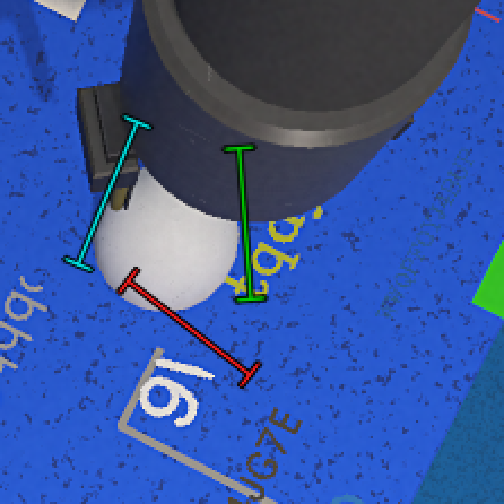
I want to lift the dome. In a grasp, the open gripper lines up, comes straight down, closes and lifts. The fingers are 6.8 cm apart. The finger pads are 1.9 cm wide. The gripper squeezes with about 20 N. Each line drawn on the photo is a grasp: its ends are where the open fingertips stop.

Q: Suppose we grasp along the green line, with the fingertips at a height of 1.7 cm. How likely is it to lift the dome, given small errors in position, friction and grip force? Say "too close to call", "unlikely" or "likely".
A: unlikely
